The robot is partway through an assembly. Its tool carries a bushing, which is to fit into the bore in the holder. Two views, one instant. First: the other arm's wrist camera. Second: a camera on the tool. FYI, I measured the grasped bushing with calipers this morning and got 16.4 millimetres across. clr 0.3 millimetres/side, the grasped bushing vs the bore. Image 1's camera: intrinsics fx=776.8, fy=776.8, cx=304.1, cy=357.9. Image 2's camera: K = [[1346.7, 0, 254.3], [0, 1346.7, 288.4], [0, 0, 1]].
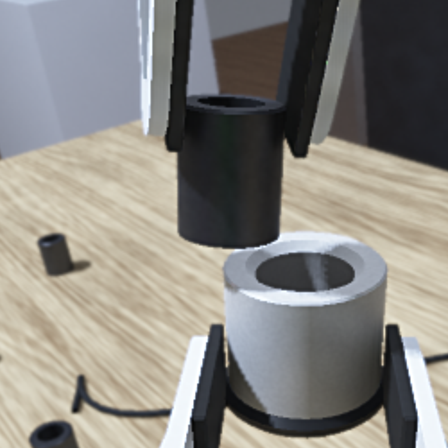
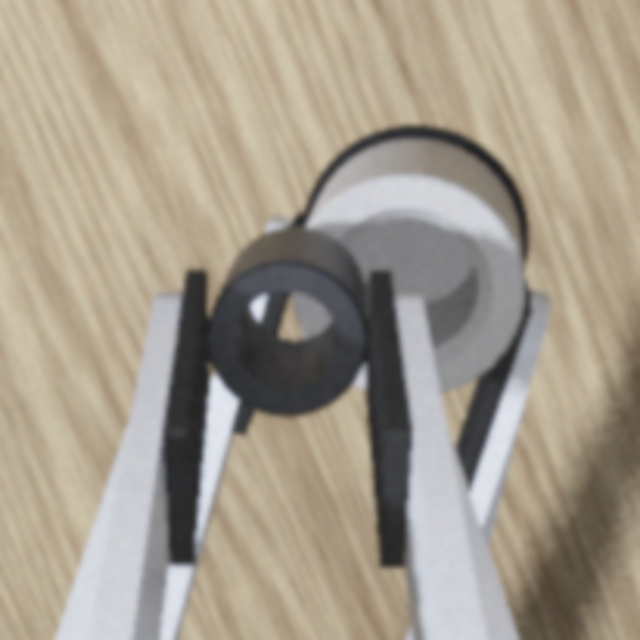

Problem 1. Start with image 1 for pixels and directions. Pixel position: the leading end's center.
(229,232)

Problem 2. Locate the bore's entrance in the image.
(305,264)

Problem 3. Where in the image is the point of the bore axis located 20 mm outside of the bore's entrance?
(305,146)

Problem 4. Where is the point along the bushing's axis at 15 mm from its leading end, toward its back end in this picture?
(230,137)

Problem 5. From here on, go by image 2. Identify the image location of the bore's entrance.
(406,290)

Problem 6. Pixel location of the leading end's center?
(294,296)

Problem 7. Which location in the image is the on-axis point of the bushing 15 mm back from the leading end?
(288,328)

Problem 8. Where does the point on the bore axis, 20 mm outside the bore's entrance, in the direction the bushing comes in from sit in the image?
(397,347)

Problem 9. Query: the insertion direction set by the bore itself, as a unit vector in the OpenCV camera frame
[0.15, -0.29, 0.94]

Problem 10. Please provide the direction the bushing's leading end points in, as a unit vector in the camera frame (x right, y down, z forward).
[0.07, -0.21, 0.97]

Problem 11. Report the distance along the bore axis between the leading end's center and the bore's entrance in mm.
6.7 mm

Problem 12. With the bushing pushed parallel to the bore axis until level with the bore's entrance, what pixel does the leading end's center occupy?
(301,279)

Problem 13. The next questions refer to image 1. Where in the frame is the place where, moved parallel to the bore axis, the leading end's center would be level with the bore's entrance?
(231,270)

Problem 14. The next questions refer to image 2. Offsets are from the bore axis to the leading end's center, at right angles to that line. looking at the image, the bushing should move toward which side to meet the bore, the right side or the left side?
the right side

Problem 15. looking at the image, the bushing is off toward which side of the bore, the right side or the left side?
the left side

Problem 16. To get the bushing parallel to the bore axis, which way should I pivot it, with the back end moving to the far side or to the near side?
far side

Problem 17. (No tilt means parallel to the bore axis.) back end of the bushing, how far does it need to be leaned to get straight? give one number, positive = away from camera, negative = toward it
+6°
